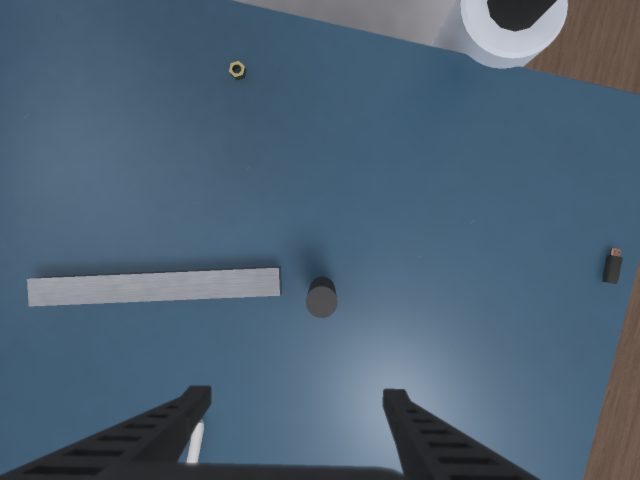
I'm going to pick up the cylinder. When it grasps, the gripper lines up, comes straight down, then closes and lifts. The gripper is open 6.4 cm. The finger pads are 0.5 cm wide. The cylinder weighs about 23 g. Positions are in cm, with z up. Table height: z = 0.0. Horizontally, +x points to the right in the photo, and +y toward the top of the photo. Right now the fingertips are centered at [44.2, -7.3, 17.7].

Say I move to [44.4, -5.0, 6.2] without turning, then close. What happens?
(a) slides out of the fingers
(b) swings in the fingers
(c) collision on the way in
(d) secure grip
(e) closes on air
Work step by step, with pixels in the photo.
Open fingertips: [270, 287] and [357, 288]
Their height above the table: 6.2 cm
Way in: clear.
Between the pads: nothing. They close 0.5 cm short of it.
Answer: e

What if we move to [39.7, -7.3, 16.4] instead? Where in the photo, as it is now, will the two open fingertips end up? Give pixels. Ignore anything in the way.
[115, 379] and [268, 382]

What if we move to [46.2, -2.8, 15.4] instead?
[274, 271] and [419, 273]

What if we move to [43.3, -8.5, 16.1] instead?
[204, 406] and [355, 408]

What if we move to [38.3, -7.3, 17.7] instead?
[56, 394] and [224, 397]

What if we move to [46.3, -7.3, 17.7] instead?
[266, 395] and [438, 398]

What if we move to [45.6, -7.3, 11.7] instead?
[274, 342] and [388, 344]

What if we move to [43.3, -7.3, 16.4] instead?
[200, 380] and [354, 382]

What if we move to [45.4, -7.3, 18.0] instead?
[241, 399] and [417, 402]
